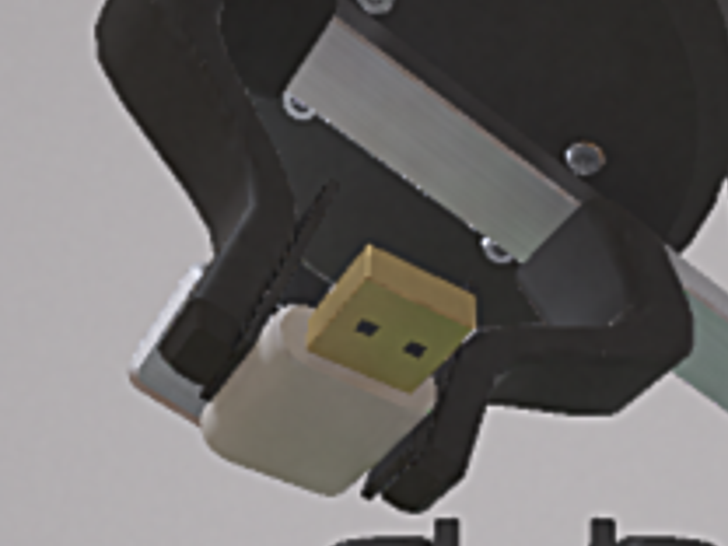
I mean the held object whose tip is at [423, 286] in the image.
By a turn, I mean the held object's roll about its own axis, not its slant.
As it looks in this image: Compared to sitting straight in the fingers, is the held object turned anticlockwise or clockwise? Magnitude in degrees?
14° anticlockwise

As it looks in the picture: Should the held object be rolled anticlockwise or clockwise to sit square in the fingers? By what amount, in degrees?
14° clockwise
